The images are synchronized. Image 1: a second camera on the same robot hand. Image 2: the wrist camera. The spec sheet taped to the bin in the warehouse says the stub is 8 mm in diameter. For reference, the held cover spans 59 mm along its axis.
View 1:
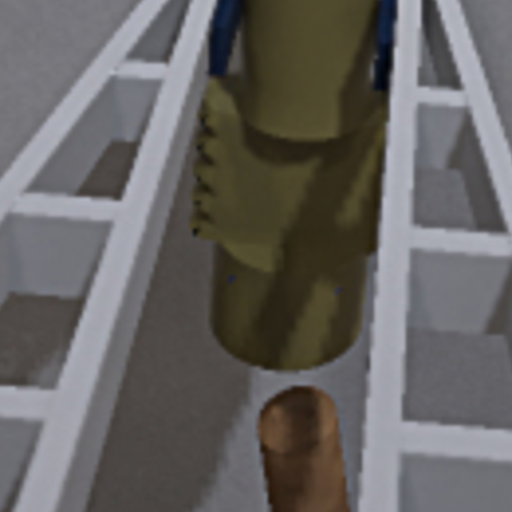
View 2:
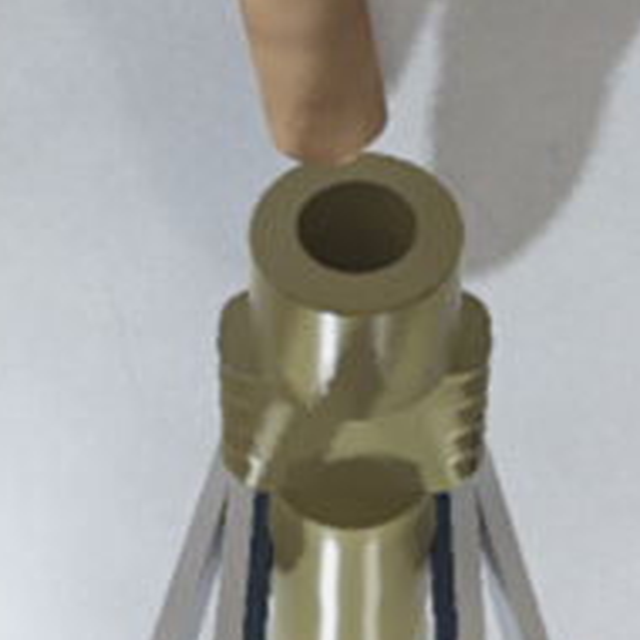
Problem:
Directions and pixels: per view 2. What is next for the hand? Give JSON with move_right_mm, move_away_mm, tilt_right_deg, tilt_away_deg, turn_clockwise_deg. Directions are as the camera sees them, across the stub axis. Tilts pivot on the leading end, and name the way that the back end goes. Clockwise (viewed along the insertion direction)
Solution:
{"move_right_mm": -0.4, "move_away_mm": -2.0, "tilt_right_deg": 9, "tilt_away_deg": -6, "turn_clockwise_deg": 0}
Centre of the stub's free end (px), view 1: (295, 405)
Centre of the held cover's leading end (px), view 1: (286, 316)
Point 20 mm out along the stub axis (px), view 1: (271, 239)
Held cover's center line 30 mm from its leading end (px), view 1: (308, 41)
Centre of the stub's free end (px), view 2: (333, 142)
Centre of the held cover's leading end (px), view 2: (356, 225)
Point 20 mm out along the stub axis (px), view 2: (380, 363)
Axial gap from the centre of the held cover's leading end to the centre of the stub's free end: 9 mm
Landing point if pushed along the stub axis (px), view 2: (335, 123)
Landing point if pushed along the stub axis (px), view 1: (296, 388)

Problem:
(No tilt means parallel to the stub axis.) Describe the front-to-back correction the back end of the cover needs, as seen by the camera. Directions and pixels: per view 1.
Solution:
Leaning toward the camera

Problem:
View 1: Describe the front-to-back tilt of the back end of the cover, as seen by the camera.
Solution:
Leaning away from the camera
